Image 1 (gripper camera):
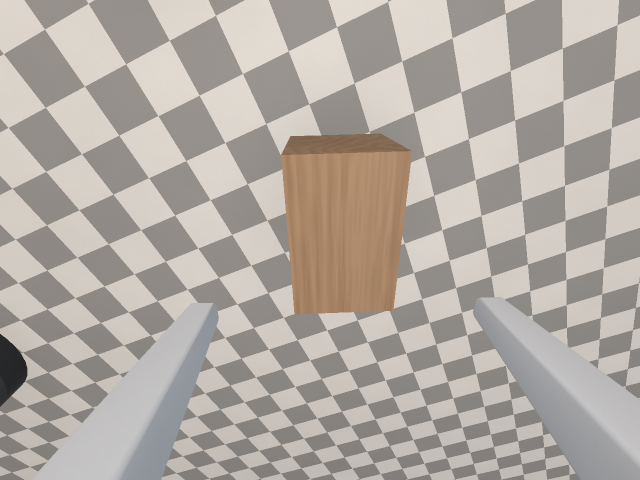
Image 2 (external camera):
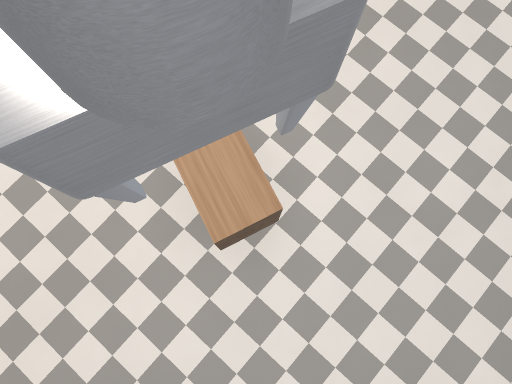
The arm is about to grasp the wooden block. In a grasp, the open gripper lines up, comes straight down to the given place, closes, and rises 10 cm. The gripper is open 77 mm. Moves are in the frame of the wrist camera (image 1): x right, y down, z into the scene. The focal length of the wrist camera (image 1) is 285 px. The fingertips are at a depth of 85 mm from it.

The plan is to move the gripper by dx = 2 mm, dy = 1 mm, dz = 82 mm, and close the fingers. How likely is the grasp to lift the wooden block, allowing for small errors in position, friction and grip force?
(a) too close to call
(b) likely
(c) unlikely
a

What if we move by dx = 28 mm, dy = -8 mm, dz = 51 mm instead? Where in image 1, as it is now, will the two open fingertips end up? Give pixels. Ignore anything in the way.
(315, 266) and (476, 264)

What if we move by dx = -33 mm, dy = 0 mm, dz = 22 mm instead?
(151, 296) and (357, 292)
